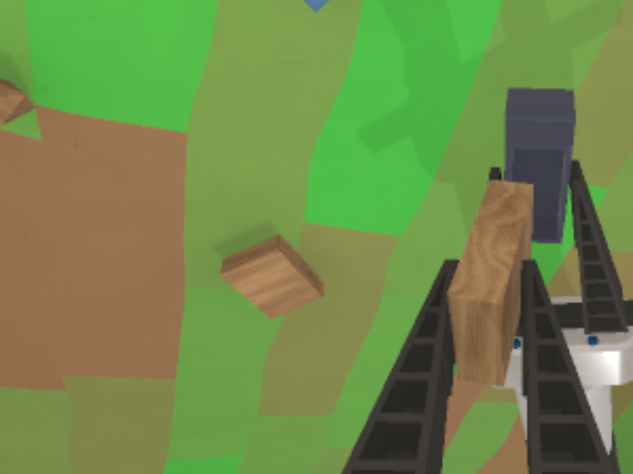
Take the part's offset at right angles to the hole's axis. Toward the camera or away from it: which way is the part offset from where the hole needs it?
Toward

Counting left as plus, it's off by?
7.3 mm

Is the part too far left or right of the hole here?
left

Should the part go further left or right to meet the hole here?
right

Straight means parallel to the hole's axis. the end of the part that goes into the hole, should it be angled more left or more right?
left

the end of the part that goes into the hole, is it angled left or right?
right

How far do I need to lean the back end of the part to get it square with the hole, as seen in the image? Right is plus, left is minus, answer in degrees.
8°
